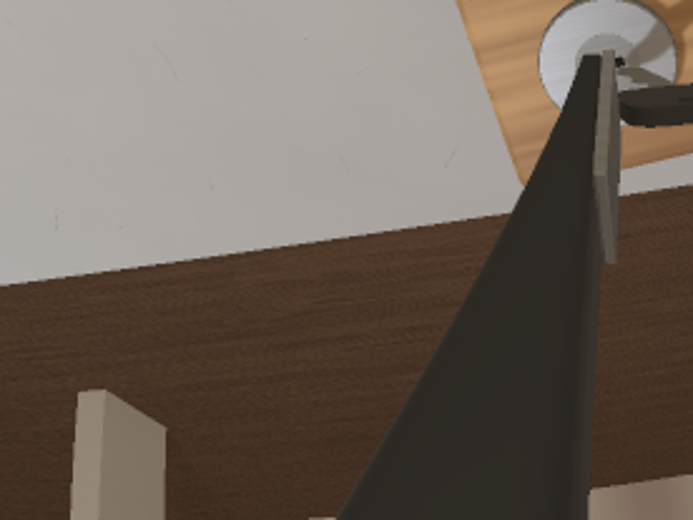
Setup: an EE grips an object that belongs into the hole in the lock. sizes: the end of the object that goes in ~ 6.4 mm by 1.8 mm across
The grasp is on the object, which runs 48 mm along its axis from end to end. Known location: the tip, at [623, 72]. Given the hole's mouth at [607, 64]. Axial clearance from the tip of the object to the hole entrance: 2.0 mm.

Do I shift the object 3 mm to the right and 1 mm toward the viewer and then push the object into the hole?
Not yet. That move goes the wrong way. Tilt the object's rear end 12.8° to the left and 16.5° away from the viewer, pivoting on its tip. Twist it 13.2° anticlockwise, as seen from its rear end. Move the object 3 mm to the left and 1 mm toward the viewer. Then push it straight in.
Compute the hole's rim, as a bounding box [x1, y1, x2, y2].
[588, 55, 625, 74]
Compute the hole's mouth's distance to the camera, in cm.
18.8 cm
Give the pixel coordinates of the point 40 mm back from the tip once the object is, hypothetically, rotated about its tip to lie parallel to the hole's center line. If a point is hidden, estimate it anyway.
[616, 173]
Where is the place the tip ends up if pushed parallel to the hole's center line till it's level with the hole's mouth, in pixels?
[623, 68]
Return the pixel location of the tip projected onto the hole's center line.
[606, 68]
